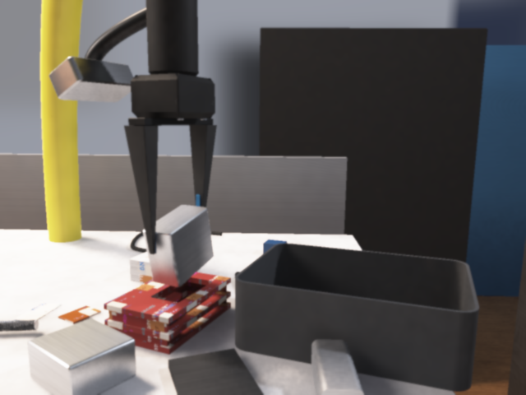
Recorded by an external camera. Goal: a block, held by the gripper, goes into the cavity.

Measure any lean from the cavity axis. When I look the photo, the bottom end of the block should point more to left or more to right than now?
left
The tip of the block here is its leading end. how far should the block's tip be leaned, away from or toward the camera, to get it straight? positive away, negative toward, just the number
-10.7°
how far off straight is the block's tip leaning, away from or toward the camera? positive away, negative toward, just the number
+10.7°
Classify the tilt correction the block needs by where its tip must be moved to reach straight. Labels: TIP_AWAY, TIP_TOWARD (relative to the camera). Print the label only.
TIP_TOWARD
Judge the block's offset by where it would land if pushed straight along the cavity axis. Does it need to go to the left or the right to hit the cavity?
left
